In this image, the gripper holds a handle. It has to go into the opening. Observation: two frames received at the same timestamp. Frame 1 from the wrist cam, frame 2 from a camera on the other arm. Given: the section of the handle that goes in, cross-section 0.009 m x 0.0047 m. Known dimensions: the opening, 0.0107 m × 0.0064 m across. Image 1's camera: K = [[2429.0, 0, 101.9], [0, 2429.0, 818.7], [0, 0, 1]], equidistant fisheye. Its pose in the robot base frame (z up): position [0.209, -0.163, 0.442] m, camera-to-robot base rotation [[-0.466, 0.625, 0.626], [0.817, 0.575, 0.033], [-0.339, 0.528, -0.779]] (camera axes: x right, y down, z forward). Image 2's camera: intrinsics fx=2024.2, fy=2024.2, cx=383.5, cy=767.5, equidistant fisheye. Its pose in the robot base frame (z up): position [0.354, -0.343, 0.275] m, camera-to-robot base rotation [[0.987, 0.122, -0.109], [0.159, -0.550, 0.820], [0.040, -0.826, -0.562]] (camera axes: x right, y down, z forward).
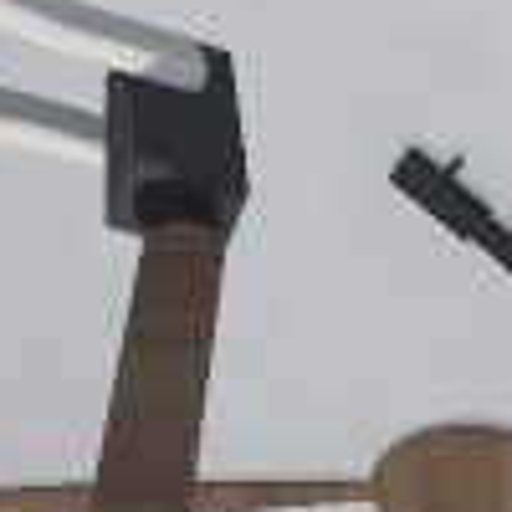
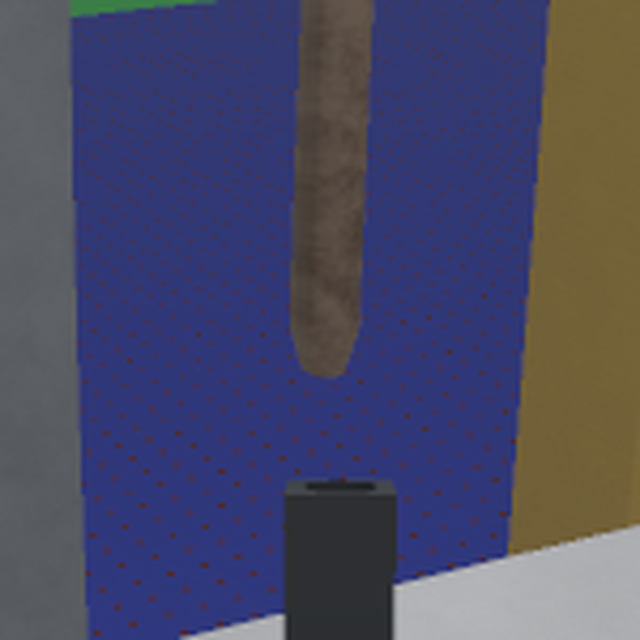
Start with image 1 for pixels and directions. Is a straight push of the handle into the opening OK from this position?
No. Tilt the handle's back end 6° right, pivoting on its leading end. Roll it 19° clockwise, as seen from its back end. Move the handle 0.0007 m left and 0.0015 m away from the camera. Then push it straight in.
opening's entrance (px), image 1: (177, 209)
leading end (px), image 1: (185, 235)
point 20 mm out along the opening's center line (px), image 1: (183, 290)
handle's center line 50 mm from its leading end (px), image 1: (145, 473)
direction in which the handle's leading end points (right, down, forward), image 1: [0.10, -0.63, 0.77]
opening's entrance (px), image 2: (340, 486)
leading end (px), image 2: (322, 372)
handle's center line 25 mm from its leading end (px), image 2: (333, 84)
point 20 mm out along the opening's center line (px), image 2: (342, 257)
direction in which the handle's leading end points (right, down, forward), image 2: [-0.04, 0.94, 0.33]
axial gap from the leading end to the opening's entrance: 0.0100 m
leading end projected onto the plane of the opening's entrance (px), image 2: (321, 486)
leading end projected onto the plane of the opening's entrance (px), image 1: (182, 196)
